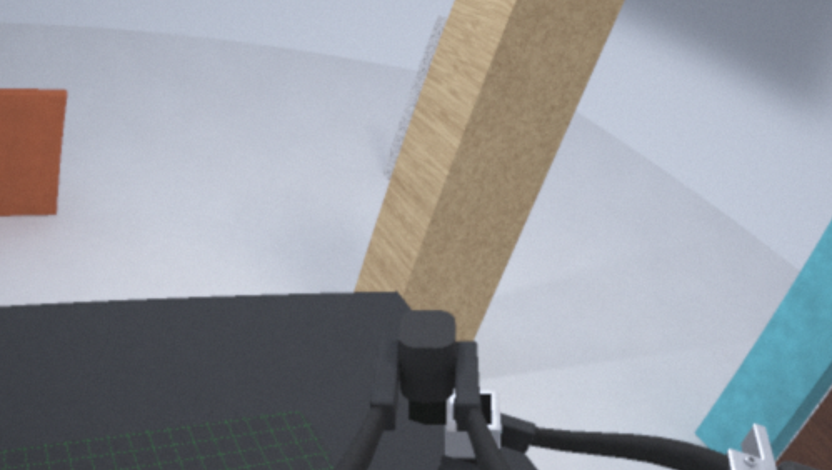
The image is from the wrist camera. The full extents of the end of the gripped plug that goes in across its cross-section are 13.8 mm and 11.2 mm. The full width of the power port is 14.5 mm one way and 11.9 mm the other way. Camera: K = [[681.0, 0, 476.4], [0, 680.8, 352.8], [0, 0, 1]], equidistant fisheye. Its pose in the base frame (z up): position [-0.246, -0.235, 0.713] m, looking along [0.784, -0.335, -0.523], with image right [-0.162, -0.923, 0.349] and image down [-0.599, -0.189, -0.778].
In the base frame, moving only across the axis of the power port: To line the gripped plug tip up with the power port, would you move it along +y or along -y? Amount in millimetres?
-y, 13 mm
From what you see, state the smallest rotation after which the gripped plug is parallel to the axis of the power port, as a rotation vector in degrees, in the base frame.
[-1, 0, 0]
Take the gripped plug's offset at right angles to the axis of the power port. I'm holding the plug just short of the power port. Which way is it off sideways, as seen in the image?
Left.
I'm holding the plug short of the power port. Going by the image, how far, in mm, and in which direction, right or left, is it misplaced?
13 mm, left
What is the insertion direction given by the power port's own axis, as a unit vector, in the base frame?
[0.00, -0.34, -0.94]
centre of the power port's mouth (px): [472, 408]
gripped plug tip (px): [428, 409]
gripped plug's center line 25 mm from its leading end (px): [427, 342]
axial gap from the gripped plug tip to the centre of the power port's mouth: 0 mm
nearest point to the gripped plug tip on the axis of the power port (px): [472, 407]
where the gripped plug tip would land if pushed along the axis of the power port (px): [428, 410]
